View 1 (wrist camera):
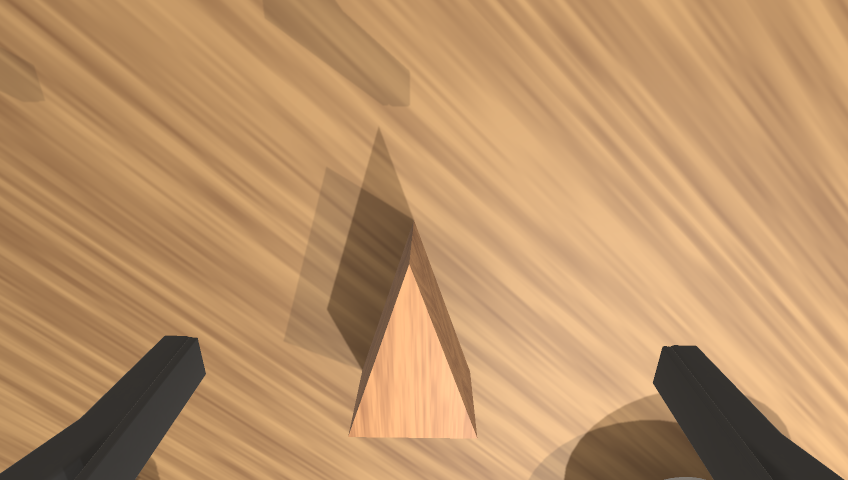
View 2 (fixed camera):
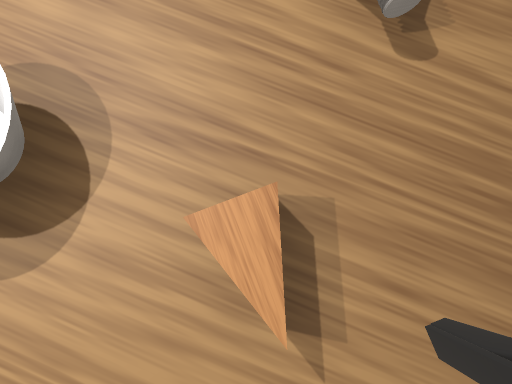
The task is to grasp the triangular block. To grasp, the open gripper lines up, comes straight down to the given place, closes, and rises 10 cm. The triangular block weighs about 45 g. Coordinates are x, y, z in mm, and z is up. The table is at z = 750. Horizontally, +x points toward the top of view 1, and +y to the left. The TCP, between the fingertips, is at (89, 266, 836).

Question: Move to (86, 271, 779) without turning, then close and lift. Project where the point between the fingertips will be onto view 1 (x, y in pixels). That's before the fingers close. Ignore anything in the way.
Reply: (413, 260)

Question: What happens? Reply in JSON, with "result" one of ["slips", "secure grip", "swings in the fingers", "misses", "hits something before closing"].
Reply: {"result": "secure grip"}

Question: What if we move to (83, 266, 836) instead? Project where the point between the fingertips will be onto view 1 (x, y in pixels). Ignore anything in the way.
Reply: (428, 382)

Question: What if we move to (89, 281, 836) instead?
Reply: (363, 358)
